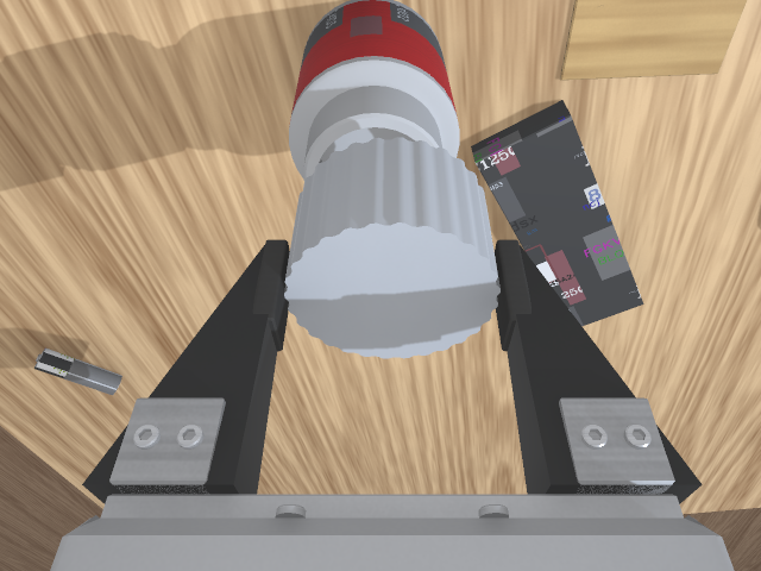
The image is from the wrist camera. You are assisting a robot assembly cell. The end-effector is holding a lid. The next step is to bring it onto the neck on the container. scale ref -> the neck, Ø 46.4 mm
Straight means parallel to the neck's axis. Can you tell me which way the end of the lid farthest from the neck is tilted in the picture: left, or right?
Left
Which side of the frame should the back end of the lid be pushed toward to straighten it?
Right
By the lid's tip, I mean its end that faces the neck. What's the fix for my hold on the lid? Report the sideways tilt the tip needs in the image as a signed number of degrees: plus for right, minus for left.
-2°
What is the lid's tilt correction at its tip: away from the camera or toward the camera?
The tip needs 5° away from the camera.
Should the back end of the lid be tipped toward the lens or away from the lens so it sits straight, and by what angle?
Toward the lens, 5°
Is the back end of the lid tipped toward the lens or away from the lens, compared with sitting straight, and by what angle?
Away from the lens, 5°
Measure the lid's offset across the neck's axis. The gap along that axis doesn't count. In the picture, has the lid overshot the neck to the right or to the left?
It has overshot to the right.
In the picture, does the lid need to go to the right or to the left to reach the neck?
It needs to go to the left.
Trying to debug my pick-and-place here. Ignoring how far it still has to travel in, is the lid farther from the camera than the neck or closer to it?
Closer
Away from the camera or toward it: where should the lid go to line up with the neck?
Away from it
